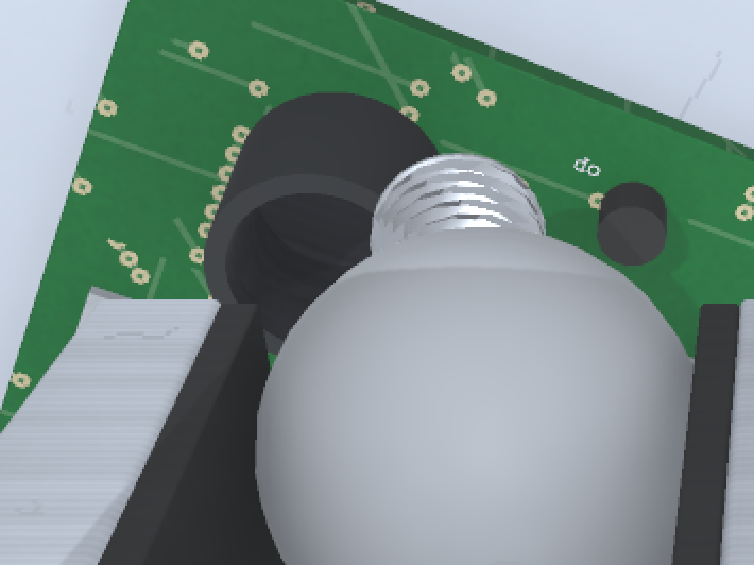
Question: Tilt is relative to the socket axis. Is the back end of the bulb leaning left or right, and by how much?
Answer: Right, 8°
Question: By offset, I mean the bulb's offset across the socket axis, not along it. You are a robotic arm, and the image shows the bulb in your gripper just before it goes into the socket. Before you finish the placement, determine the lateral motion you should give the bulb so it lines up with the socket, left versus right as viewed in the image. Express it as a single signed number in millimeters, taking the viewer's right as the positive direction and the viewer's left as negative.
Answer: -8.5 mm
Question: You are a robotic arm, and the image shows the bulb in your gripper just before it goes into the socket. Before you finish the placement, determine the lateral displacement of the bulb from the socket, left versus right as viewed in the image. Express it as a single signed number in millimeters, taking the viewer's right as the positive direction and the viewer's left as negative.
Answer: +8.5 mm
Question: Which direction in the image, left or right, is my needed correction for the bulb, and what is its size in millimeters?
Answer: Left, 8.5 mm
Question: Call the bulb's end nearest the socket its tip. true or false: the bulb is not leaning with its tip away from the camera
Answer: false
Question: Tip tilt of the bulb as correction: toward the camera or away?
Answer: As correction, the tip should be tilted 3° toward the camera.
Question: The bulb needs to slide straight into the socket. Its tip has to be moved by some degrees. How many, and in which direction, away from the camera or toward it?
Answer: 3 degrees, toward the camera.
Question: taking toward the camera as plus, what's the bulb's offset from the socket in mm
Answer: +8.5 mm
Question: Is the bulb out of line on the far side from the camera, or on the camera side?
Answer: On the camera side, 8.5 mm.
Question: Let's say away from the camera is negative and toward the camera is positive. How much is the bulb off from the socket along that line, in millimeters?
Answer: +8.5 mm
